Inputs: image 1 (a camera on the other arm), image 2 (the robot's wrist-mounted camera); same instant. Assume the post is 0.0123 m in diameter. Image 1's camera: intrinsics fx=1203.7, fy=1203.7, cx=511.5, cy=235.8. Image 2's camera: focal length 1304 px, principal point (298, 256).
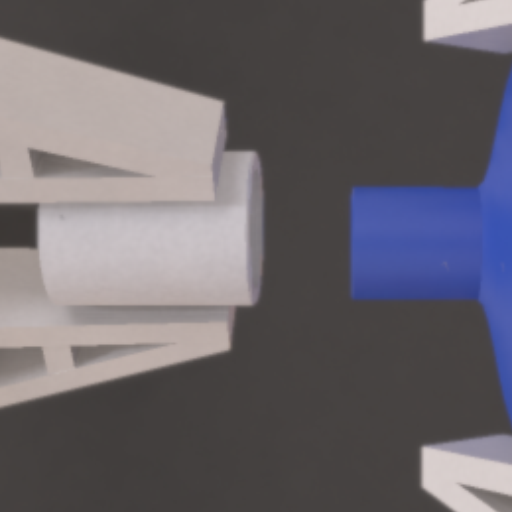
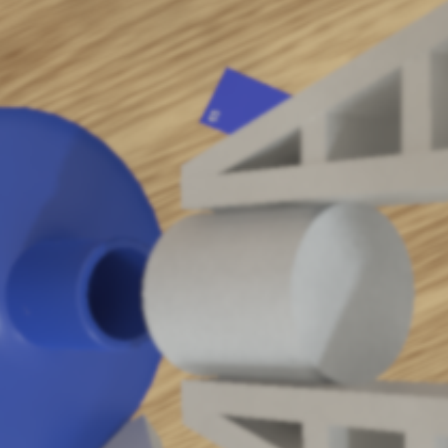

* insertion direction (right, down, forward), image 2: [-0.71, 0.03, 0.70]
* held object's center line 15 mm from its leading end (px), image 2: (310, 293)
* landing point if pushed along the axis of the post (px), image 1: (352, 229)
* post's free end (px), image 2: (125, 294)
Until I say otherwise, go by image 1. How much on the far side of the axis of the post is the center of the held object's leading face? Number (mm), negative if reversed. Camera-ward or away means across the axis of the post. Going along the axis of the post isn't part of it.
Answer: 1.8
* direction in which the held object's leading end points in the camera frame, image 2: [-0.71, 0.03, 0.70]
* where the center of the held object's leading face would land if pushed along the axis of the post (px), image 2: (142, 294)
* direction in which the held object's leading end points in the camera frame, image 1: [0.99, 0.00, 0.11]
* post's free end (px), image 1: (352, 243)
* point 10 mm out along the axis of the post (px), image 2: (185, 293)
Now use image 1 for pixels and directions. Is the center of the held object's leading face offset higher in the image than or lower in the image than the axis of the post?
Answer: higher
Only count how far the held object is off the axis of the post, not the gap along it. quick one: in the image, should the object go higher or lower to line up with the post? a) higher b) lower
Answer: b
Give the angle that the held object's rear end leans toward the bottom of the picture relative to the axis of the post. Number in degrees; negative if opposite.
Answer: 0
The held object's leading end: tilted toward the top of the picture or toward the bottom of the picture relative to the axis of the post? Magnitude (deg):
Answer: 0 degrees
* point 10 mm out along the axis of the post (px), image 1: (259, 242)
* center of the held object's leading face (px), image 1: (256, 228)
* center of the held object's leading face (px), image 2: (206, 294)
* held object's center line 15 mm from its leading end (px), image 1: (115, 227)
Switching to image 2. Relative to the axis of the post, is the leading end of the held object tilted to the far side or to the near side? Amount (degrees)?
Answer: 0 degrees
